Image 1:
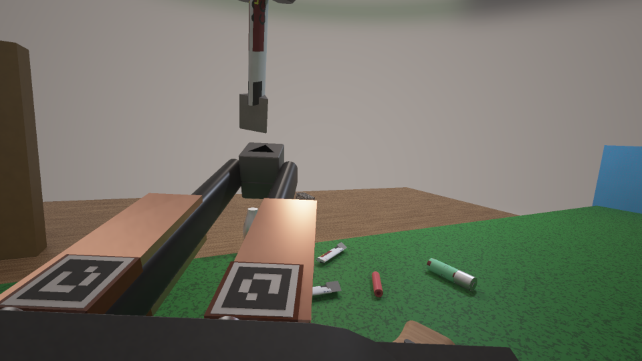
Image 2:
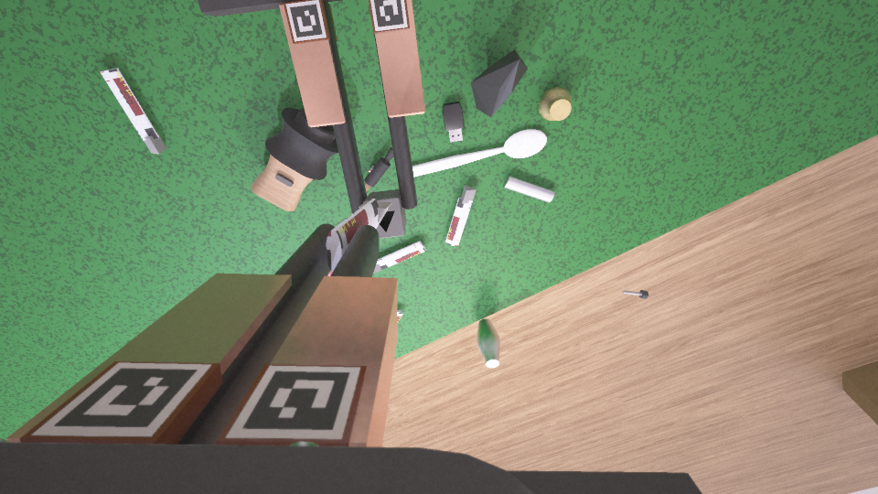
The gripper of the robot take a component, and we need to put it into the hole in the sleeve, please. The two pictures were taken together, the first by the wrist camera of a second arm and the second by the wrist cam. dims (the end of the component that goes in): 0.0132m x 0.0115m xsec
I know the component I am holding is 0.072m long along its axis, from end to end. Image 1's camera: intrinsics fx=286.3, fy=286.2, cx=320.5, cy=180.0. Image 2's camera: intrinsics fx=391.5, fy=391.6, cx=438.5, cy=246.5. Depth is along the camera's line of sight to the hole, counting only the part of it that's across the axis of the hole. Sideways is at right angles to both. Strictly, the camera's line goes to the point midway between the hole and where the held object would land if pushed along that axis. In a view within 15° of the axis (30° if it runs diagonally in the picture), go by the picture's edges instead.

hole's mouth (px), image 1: [262, 149]
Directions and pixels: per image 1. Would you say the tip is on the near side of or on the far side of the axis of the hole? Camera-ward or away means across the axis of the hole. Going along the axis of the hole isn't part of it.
near side
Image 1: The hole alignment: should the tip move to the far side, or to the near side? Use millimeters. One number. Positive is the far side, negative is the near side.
9
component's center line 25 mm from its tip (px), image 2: [367, 220]
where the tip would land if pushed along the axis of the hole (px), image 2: [382, 202]
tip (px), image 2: [379, 208]
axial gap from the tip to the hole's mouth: 14 mm
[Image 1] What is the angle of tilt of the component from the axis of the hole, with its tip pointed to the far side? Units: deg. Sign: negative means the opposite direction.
4.2
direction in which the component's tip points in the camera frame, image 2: [0.07, -0.30, 0.95]
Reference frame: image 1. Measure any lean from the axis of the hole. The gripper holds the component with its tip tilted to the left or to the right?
The tip is tilted to the left.
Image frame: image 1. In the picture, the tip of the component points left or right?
left
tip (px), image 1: [256, 128]
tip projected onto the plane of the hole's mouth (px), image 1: [257, 155]
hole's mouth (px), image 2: [383, 219]
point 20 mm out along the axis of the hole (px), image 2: [379, 229]
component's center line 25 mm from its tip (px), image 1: [257, 73]
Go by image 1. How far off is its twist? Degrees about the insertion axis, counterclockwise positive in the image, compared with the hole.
-8.9
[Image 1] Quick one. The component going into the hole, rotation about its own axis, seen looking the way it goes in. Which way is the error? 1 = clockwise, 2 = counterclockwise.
1
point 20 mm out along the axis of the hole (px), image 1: [260, 111]
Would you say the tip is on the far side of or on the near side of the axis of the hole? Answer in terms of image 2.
near side
